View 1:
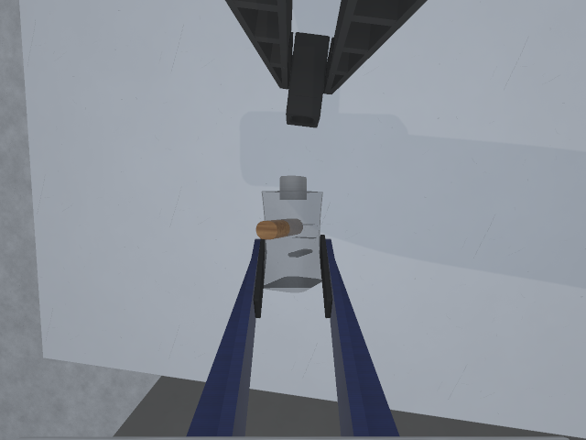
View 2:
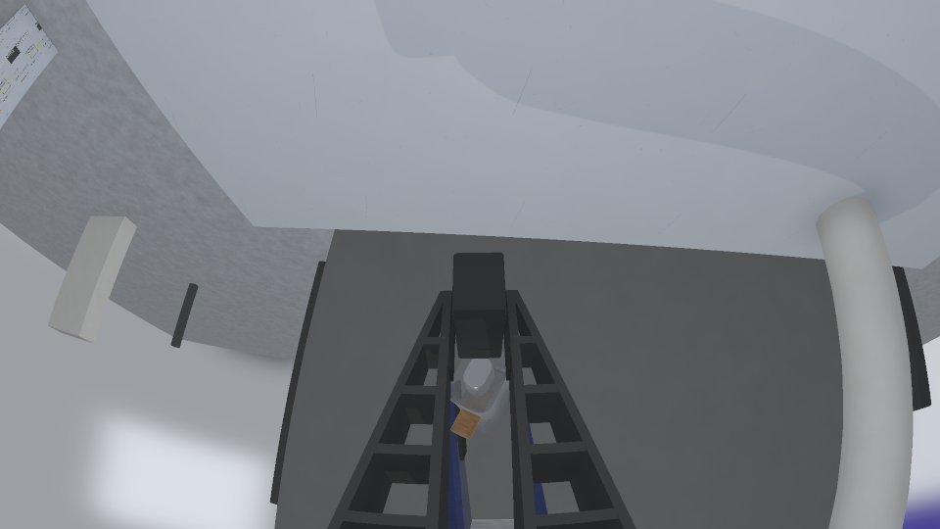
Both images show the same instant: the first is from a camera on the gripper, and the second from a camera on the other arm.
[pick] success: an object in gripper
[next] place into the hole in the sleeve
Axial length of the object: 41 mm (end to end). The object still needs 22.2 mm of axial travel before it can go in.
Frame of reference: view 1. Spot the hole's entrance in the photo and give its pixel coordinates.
(302,121)
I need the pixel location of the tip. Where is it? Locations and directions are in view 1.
(293,176)
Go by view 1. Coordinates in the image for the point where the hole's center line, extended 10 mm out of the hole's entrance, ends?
(299,146)
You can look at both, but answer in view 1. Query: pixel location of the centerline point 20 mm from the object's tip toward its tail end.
(293,229)
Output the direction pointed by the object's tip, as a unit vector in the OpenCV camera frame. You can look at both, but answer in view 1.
[0.00, -1.00, -0.05]
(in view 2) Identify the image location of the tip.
(477,371)
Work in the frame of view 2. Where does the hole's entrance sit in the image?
(479,333)
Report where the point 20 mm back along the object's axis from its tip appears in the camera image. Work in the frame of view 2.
(484,389)
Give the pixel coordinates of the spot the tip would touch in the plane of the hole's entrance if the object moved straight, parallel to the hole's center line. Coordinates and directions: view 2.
(476,344)
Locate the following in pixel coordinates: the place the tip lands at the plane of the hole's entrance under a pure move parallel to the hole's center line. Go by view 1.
(300,118)
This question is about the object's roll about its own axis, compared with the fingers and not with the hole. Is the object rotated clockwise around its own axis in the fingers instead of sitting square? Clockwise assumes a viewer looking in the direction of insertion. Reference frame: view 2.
no
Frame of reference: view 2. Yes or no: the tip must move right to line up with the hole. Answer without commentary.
yes
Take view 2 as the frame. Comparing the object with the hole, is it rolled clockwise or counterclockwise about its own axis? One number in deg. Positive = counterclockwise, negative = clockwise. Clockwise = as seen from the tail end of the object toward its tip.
27
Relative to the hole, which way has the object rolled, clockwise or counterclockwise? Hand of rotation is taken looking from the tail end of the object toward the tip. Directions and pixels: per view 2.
counterclockwise
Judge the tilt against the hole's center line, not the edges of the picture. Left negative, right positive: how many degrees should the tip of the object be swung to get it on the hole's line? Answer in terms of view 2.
7°
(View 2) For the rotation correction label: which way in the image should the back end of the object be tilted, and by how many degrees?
Left, 7°
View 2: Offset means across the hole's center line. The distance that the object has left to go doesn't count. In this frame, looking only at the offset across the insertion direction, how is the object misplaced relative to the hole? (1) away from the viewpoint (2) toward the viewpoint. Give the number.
2
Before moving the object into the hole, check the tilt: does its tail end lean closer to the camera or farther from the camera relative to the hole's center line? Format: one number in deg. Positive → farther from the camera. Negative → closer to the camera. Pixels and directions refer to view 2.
1
